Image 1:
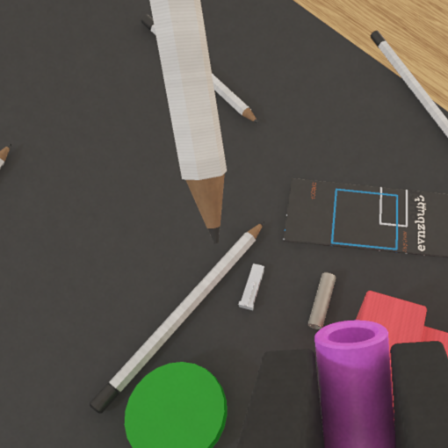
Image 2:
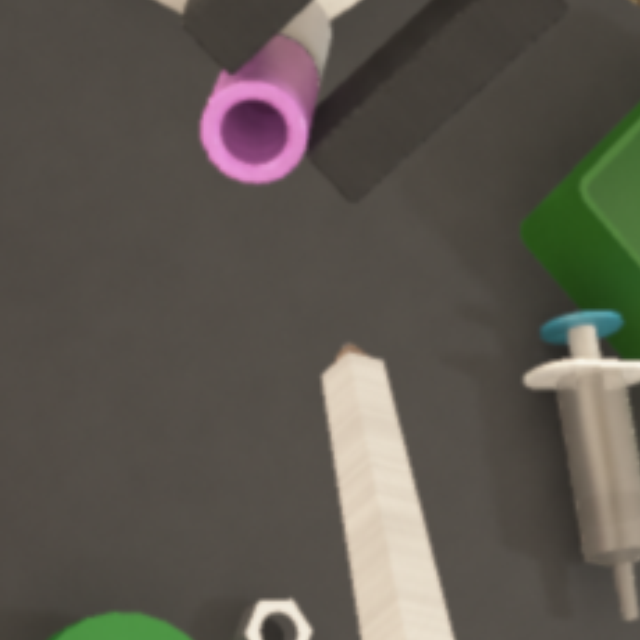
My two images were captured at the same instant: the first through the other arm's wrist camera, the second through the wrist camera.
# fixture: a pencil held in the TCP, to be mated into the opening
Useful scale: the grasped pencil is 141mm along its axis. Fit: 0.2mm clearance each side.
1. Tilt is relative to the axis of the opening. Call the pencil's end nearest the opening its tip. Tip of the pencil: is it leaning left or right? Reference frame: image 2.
Left.
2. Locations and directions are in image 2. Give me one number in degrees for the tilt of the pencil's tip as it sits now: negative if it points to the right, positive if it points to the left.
+6°
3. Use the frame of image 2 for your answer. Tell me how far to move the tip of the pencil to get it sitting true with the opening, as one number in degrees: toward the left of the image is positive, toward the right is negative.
-6°
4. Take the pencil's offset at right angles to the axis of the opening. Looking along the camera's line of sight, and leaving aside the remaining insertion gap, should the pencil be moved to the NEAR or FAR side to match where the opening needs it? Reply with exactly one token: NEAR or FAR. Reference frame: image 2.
NEAR
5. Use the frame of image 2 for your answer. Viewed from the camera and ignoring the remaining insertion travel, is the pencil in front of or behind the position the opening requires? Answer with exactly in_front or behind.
behind
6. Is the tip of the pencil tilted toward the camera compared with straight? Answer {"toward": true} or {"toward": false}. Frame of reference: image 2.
{"toward": false}
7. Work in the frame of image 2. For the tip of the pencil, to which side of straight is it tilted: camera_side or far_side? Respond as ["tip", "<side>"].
["tip", "far_side"]
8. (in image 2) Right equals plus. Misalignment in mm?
18 mm
